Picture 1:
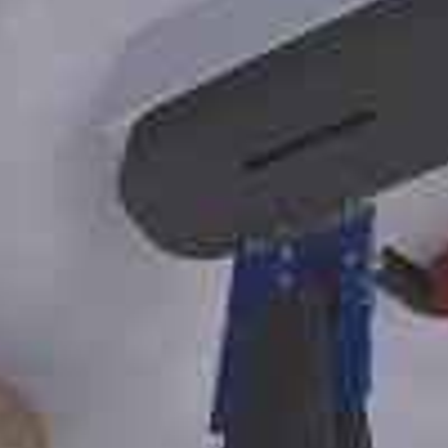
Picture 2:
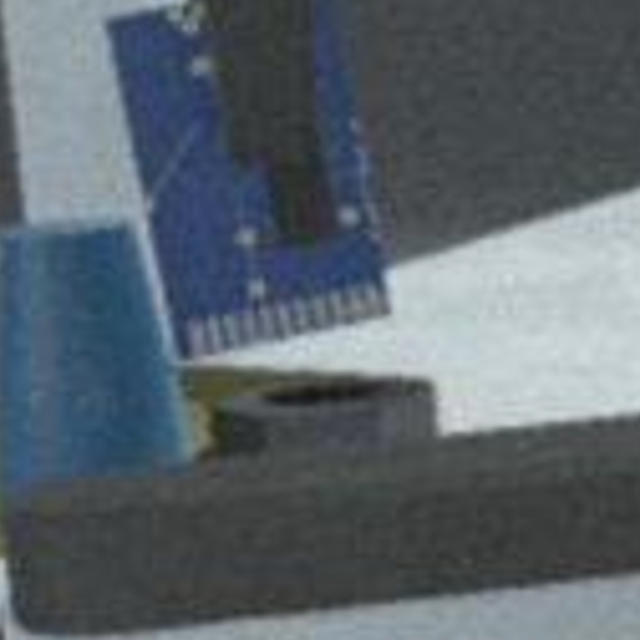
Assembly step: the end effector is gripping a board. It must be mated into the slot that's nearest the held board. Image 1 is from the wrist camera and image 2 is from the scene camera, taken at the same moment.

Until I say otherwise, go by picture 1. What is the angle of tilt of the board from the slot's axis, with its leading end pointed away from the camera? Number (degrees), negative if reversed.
-7
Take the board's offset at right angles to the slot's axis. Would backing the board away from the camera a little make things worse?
Yes
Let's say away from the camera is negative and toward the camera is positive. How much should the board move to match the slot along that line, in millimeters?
+5.5 mm
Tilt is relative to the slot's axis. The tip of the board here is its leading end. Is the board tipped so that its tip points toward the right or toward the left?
Its tip points toward the right.
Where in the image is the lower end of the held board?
(304, 224)
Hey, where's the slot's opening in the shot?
(305, 143)
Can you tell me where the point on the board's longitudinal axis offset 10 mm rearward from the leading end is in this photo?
(300, 270)
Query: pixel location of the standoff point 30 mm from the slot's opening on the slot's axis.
(306, 257)
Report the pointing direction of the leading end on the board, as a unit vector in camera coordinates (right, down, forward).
[0.09, -0.74, 0.67]
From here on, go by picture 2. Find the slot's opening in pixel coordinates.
(314, 463)
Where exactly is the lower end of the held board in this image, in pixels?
(284, 337)
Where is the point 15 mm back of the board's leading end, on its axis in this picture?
(258, 204)
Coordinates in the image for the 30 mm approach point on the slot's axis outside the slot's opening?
(291, 197)
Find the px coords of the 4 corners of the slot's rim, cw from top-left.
(206, 474), (419, 451), (422, 453), (208, 477)
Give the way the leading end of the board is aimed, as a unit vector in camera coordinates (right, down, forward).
[0.17, 0.90, 0.41]
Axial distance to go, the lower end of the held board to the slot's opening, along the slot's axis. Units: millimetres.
15.3 mm
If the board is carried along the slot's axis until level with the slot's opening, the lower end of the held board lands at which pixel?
(296, 473)
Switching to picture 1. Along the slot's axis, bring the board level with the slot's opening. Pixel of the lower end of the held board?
(303, 169)
